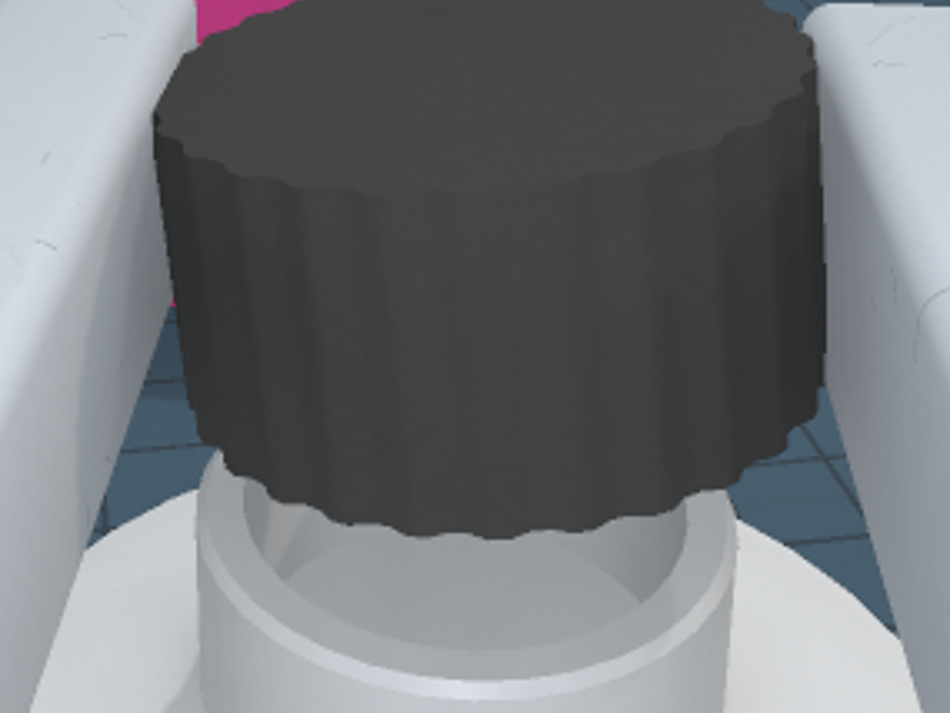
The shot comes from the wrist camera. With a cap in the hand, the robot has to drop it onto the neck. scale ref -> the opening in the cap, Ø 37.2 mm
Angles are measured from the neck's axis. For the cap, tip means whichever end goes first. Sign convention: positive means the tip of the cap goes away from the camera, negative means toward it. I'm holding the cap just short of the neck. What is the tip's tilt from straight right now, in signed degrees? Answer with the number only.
-4

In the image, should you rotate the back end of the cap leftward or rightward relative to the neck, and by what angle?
Rightward, 6°

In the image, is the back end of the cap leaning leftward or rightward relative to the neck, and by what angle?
Leftward, 6°

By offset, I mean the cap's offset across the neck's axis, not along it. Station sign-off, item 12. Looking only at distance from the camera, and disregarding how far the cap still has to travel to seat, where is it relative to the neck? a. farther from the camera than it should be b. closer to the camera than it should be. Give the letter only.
a

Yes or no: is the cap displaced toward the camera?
No
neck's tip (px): (463, 494)
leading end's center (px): (501, 354)
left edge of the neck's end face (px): (209, 478)
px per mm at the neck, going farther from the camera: 9.4
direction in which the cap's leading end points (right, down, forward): [0.11, 0.96, 0.24]
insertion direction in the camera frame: [0.01, 0.95, 0.32]
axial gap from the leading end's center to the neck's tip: 9.9 mm
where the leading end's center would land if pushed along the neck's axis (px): (497, 483)
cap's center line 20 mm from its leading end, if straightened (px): (510, 73)
